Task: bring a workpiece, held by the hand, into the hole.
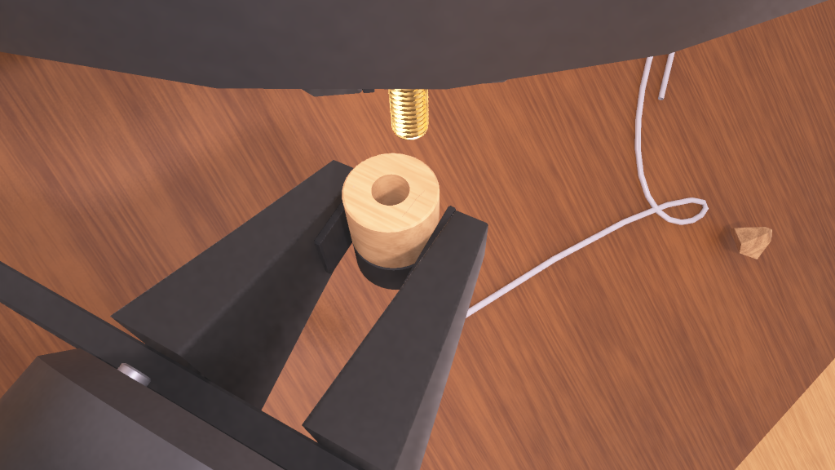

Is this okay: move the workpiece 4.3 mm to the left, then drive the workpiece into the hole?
Yes. It's already straight, so go ahead.

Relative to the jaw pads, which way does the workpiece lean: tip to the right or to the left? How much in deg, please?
0°
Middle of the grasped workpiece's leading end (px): (410, 127)
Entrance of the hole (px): (390, 189)
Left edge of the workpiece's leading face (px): (392, 128)
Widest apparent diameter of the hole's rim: 39 px
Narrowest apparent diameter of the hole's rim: 31 px
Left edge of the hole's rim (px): (371, 191)
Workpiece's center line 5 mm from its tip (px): (409, 104)
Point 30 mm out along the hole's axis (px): (376, 62)
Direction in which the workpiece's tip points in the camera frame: [0.03, 0.53, 0.85]
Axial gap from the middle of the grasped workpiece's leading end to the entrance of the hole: 16.1 mm
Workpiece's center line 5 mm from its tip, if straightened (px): (409, 104)
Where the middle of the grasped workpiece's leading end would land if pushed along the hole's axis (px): (413, 187)
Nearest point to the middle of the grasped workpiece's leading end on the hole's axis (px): (383, 130)
